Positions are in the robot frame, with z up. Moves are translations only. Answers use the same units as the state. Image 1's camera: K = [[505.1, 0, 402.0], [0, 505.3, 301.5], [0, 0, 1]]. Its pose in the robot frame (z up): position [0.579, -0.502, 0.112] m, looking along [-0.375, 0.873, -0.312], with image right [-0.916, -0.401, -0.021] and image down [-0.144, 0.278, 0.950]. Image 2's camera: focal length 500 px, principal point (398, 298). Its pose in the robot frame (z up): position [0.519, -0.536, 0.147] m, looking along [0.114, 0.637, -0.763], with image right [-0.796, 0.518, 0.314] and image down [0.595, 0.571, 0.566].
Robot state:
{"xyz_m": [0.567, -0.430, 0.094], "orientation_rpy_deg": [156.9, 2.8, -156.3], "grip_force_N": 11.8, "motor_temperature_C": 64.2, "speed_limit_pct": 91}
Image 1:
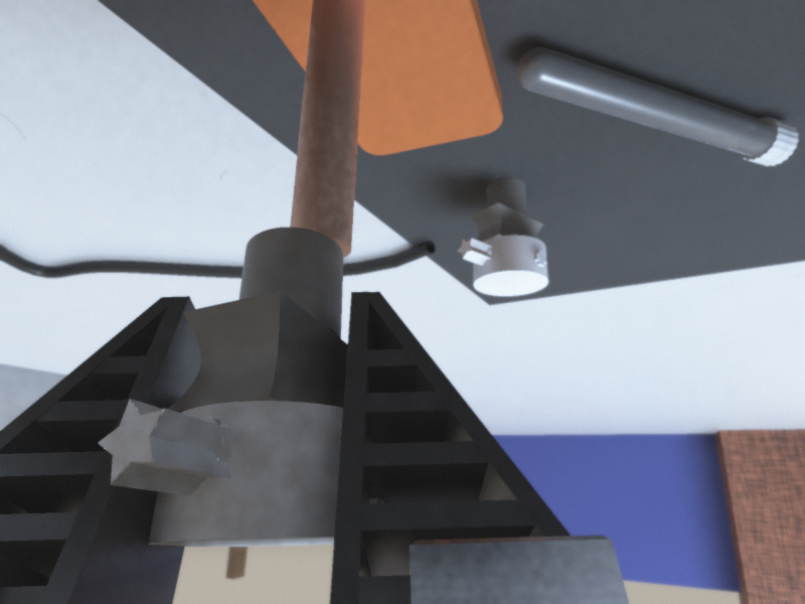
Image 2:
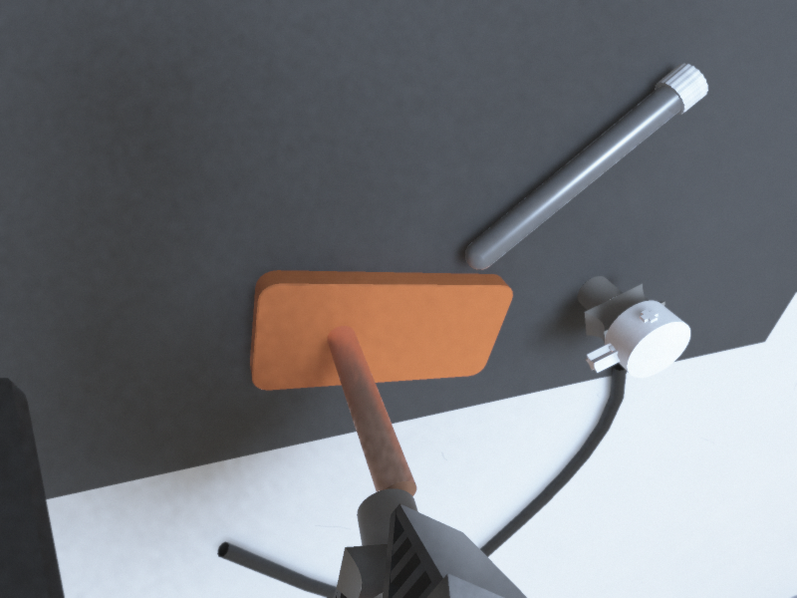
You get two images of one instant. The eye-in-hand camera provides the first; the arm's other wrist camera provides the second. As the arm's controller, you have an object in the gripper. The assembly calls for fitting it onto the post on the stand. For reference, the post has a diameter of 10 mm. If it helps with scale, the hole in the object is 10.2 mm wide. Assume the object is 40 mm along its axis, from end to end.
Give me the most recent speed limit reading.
91%
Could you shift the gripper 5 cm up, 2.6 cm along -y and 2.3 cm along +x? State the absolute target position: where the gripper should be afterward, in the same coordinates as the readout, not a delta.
[0.590, -0.456, 0.144]
